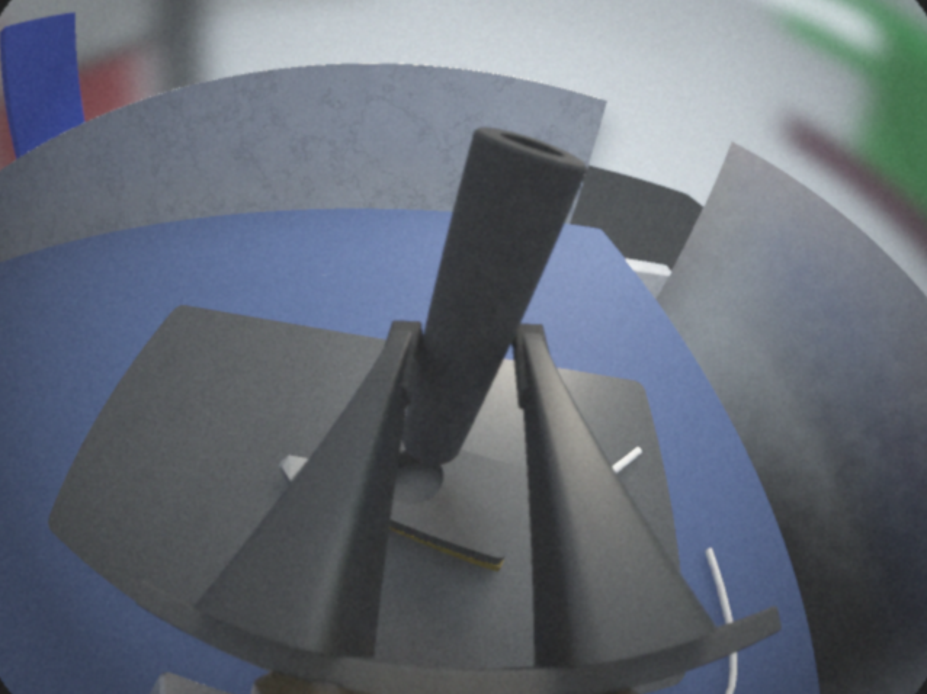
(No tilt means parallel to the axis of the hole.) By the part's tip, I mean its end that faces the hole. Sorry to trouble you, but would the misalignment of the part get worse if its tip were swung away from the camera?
Yes
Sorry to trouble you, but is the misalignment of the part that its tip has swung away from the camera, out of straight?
Yes
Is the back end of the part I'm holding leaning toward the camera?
Yes.
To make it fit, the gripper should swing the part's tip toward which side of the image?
Right
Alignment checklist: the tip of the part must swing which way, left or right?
right
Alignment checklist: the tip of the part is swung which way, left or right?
left
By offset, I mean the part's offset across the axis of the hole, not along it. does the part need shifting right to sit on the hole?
no
